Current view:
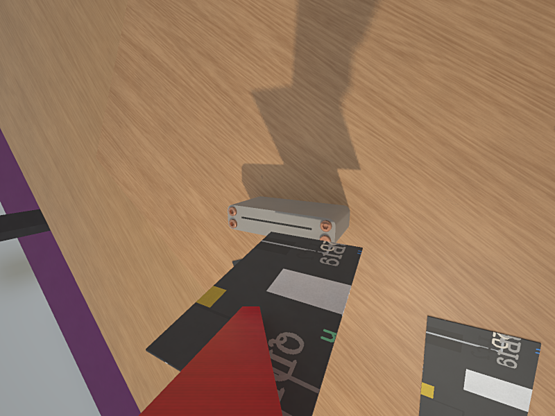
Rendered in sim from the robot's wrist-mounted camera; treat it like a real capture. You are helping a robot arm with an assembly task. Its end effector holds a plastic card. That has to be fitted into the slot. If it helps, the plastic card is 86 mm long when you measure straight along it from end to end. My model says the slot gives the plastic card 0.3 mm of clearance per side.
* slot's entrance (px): [273, 222]
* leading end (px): [312, 239]
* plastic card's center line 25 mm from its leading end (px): [295, 263]
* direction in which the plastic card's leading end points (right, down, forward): [0.46, -0.35, 0.82]
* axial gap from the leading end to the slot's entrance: 12.2 mm
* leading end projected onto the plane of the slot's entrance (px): [319, 233]
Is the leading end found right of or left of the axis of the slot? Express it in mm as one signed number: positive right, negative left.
+32.7
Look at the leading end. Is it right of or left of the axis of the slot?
right
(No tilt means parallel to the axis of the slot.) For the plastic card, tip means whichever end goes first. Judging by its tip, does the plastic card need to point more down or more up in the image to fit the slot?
down
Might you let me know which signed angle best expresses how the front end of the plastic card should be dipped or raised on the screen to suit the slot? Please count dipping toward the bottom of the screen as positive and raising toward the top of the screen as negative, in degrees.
+9°
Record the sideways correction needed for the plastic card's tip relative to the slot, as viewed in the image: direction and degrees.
Right, 2°
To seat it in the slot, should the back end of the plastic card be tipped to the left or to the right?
left
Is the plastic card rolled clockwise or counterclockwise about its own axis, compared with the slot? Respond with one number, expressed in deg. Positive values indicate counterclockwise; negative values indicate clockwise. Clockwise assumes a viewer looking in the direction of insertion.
0
